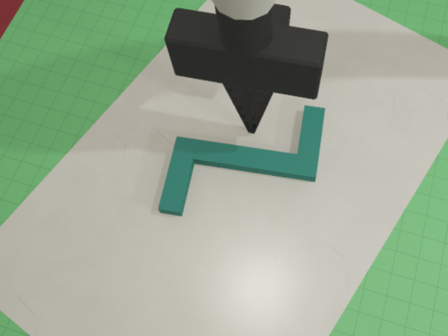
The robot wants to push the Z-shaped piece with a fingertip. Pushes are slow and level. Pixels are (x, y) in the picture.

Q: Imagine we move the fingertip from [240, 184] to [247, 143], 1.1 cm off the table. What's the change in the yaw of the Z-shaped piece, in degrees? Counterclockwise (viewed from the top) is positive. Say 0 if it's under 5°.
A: 0
